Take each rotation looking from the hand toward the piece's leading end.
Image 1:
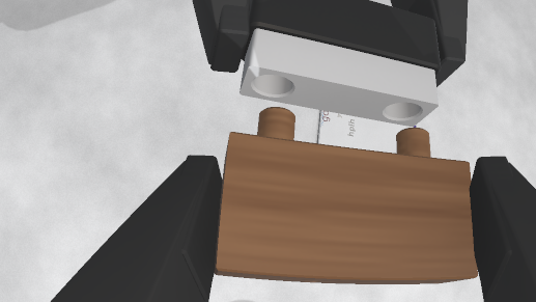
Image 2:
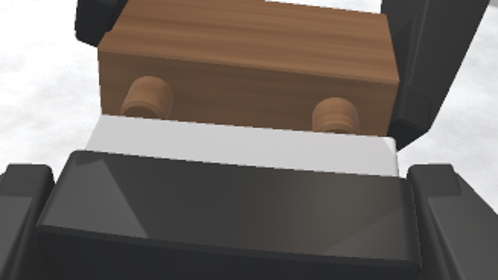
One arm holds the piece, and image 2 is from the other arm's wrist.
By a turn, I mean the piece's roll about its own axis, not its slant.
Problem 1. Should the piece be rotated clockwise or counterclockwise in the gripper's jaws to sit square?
Counterclockwise
